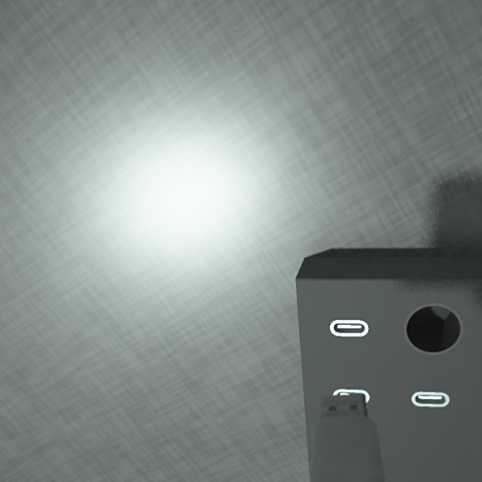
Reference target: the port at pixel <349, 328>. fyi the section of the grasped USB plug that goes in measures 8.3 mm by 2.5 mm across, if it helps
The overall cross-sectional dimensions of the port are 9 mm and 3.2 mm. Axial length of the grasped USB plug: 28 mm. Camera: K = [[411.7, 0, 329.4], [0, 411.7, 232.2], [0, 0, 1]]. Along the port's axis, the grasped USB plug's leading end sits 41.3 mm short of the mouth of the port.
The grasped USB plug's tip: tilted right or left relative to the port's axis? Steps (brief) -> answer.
Tip at [342, 398]
10 mm back along its center line: [345, 446]
If it were straight, that would be at [338, 441]
The difference has a component of 7.8 px right
At about 6.31 px/mm, that's 7.8 / 6.31 = 1.2 mm
Its back end leans asin(1.2 / 10) = 7° that way, so its tip points left
=> left
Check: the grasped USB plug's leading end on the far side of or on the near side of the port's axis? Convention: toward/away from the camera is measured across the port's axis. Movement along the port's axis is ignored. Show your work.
Tip at [342, 398], port at [349, 328]
Gap along the axis ≈ 41.3 mm
Pushed straight in, it lands at [353, 296]
Its miss has a component of 32.1 px to the near side
Scale that way ≈ 3.17 px/mm
Offset = 32.1 / 3.17 = 10.1 mm
=> near side
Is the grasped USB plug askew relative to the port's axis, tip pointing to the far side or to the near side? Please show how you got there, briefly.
Tip at [342, 398]
10 mm back along its center line: [345, 446]
If it were straight, that would be at [338, 441]
The difference has a component of 4.5 px to the far side
At about 4.97 px/mm, that's 4.5 / 4.97 = 0.9 mm
Its back end leans asin(0.9 / 10) = 5° that way, so its tip points to the near side
=> near side
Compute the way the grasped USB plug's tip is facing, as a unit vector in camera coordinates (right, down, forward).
[-0.02, -0.40, 0.92]
